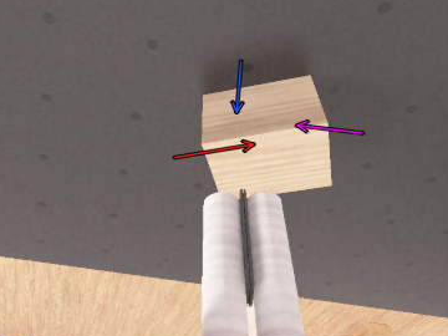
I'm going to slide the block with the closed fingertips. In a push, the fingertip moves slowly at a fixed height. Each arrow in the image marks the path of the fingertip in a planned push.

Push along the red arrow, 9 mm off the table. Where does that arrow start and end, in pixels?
From (174, 157) to (253, 144)

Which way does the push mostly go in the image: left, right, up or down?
right

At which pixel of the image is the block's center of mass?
(265, 139)

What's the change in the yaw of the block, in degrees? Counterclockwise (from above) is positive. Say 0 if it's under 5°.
28
